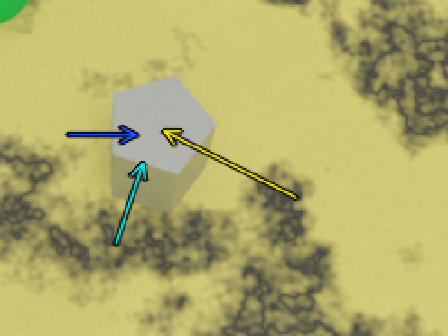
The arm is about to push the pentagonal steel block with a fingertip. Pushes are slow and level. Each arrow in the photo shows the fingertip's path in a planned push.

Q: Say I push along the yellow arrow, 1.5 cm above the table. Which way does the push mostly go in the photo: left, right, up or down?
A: left

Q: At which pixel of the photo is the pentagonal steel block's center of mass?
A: [156, 146]

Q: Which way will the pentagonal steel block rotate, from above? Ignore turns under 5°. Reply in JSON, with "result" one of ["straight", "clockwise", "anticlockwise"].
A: {"result": "anticlockwise"}
